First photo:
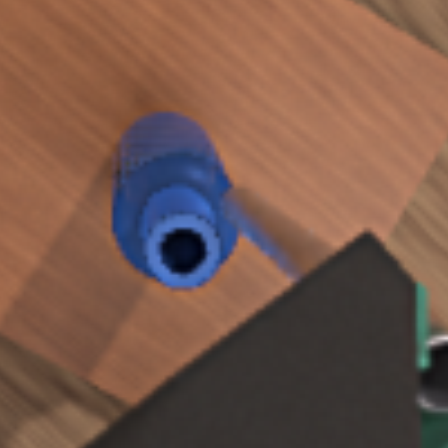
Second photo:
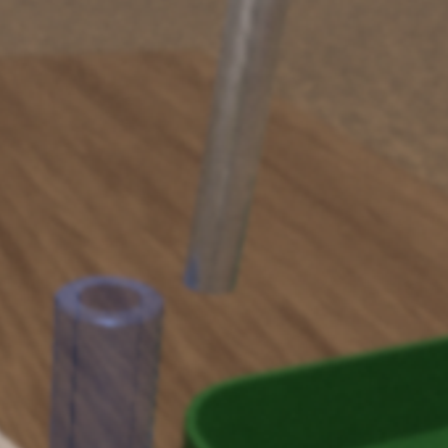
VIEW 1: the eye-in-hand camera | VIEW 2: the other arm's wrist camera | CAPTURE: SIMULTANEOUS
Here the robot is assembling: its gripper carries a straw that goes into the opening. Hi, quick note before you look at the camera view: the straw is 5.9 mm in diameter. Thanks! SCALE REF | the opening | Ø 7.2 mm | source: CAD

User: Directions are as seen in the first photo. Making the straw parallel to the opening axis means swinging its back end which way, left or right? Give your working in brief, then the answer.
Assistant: Tip at (240, 204)
50 mm back along its center line: (285, 242)
If it were straight, that would be at (265, 258)
The difference has a component of 20.6 px right
At about 8.09 px/mm, that's 20.6 / 8.09 = 2.5 mm
Its back end leans asin(2.5 / 50) = 3° that way, so its tip points left
=> Left
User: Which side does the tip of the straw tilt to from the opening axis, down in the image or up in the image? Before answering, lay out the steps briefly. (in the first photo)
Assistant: Tip at (240, 204)
50 mm back along its center line: (285, 242)
If it were straight, that would be at (265, 258)
The difference has a component of 16.4 px up in the image
At about 8.03 px/mm, that's 16.4 / 8.03 = 2.0 mm
Its back end leans asin(2.0 / 50) = 2° that way, so its tip points down in the image
=> Down
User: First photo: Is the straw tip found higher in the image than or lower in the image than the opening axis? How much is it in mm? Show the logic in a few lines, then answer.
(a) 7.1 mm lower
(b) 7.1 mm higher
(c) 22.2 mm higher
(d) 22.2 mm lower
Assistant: Tip at (240, 204), opening at (183, 251)
Gap along the axis ≈ 1.2 mm
Pushed straight in, it lands at (239, 203)
Its miss has a component of 46.9 px up in the image
Scale that way ≈ 6.6 px/mm
Offset = 46.9 / 6.6 = 7.1 mm
=> b
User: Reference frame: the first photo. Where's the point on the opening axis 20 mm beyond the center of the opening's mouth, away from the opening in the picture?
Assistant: (187, 273)
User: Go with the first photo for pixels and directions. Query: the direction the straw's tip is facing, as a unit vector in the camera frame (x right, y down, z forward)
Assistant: [-0.16, -0.17, 0.97]
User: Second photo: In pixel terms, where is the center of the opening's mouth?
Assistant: (109, 297)
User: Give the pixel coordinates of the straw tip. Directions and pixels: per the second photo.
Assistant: (208, 283)
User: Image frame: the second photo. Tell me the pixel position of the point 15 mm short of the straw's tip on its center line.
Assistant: (232, 152)
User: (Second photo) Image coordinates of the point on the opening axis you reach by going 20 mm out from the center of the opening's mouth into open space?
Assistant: (120, 117)
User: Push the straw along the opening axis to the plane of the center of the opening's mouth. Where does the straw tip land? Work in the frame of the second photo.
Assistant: (207, 293)
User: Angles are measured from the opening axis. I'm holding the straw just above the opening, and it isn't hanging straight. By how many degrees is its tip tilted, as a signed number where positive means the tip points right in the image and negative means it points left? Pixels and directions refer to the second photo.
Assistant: -4°
